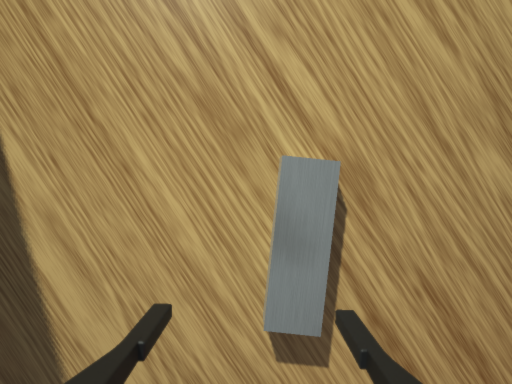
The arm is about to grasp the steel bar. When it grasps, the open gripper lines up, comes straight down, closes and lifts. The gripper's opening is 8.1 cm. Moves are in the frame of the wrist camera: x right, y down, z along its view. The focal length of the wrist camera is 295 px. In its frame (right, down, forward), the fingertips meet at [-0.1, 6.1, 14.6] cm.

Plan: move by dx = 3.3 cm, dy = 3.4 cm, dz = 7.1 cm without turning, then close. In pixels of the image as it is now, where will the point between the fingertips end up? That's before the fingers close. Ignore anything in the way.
[298, 319]

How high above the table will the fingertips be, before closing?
1.3 cm

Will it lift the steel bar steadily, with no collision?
No
